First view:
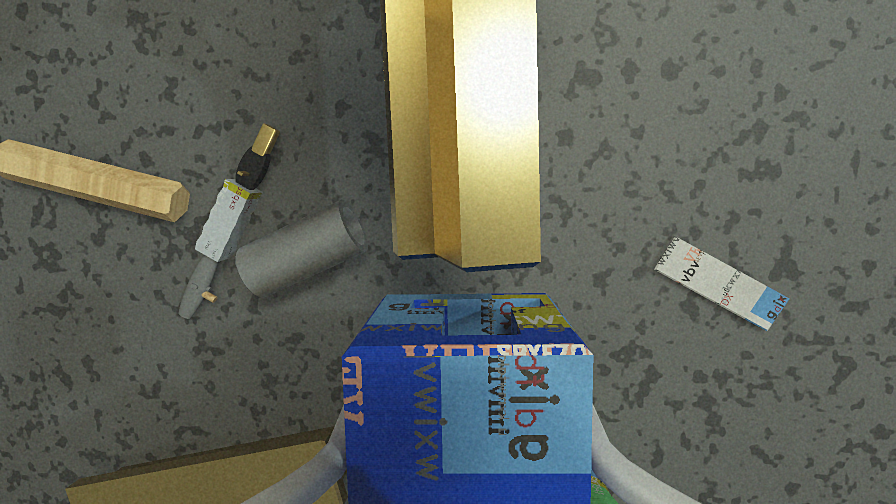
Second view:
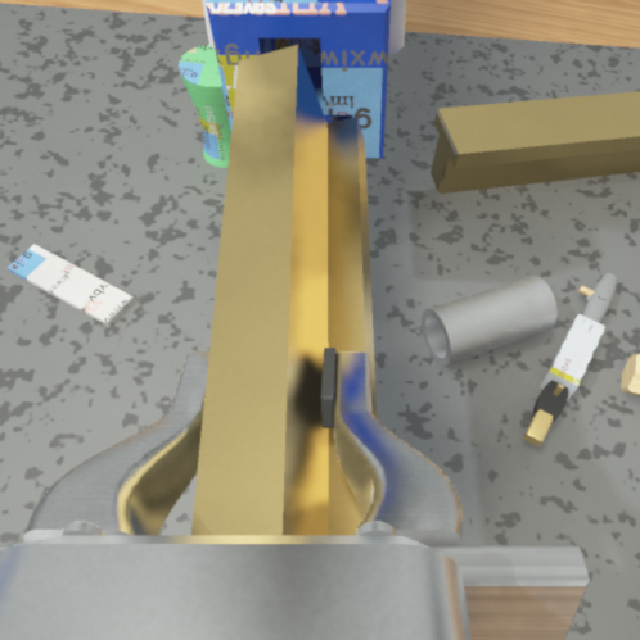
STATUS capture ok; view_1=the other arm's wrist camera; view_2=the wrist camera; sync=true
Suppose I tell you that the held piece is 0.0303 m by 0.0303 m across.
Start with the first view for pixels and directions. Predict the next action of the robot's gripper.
Twist the held piece 15° clockwise, as seen from its back end. Move the held piece 6.4 mm further from the camera. Then push it straight in.
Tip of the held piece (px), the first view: (477, 260)
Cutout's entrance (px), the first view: (478, 314)
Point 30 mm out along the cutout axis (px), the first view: (477, 175)
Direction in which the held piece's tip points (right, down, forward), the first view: [0.04, 0.99, 0.12]
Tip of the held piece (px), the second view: (290, 104)
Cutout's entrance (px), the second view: (294, 93)
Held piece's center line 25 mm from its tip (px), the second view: (288, 176)
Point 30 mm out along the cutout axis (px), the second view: (288, 172)
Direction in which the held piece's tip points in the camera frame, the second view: [-0.02, -0.87, 0.49]
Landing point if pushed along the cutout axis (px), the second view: (293, 71)
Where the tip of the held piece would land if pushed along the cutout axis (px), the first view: (478, 322)
